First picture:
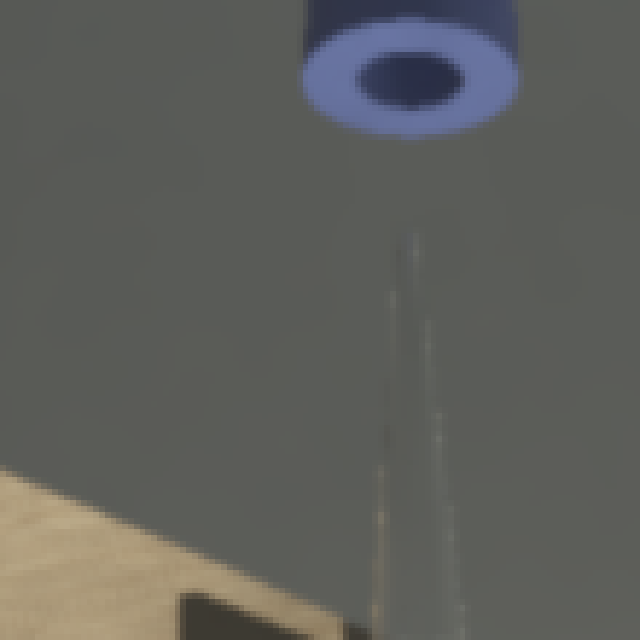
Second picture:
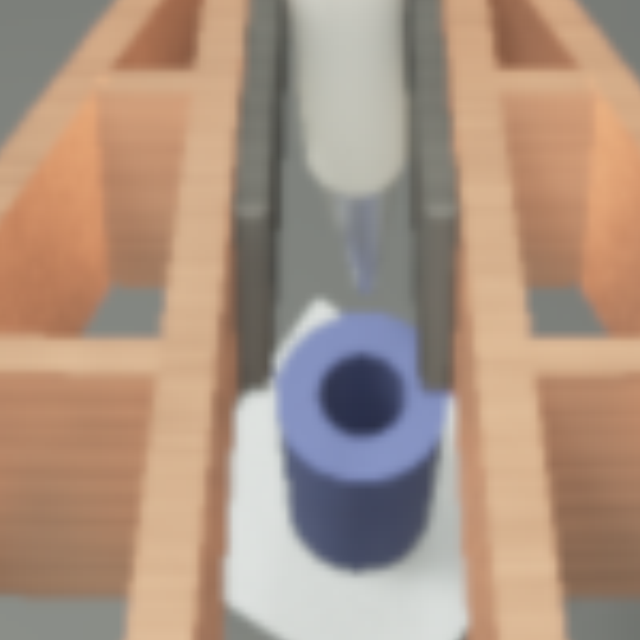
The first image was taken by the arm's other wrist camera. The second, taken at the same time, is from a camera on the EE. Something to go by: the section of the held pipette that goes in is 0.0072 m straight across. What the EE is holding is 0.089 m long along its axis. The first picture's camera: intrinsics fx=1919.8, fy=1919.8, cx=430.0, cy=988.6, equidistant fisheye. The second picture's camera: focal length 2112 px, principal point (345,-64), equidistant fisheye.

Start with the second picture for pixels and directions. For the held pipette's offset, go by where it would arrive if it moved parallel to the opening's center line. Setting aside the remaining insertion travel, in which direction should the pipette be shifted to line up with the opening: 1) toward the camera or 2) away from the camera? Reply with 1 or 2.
1
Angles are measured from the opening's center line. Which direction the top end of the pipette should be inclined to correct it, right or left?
It should be inclined to the right.
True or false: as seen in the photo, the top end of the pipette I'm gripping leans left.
True
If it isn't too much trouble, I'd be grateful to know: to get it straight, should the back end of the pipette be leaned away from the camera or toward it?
Away
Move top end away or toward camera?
away
